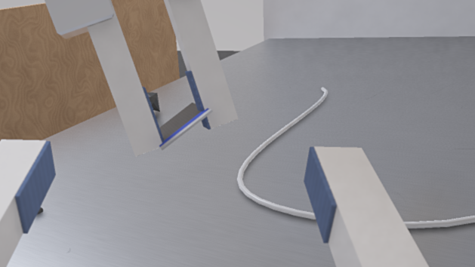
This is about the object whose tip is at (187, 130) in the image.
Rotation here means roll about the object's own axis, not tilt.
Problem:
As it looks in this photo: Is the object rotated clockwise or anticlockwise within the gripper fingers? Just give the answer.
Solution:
Anticlockwise
